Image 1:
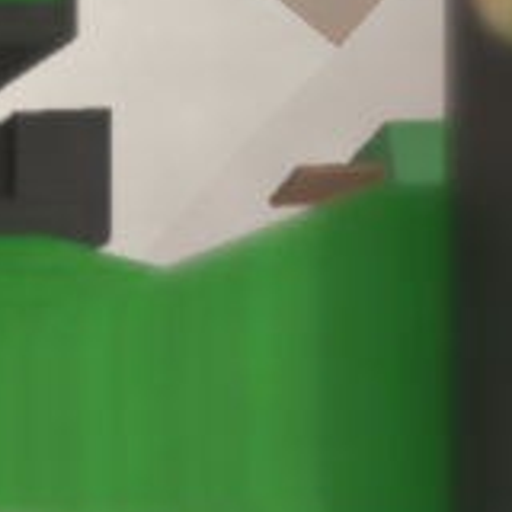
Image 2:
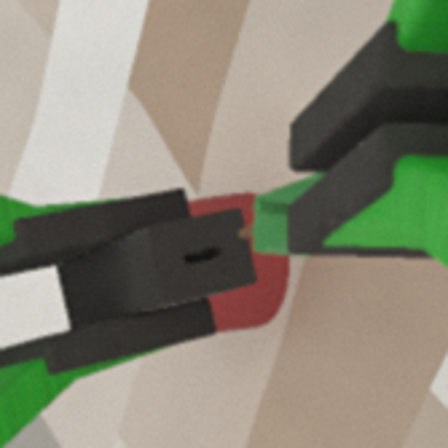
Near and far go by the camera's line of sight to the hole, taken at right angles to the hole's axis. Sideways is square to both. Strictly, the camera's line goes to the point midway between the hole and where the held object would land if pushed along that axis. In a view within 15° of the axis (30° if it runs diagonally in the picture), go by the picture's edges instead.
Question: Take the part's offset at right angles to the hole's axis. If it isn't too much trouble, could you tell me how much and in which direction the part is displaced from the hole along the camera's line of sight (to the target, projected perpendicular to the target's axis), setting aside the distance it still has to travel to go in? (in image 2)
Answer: 1.4 mm toward the camera
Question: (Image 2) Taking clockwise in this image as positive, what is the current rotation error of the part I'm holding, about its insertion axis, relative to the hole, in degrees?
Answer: +16°
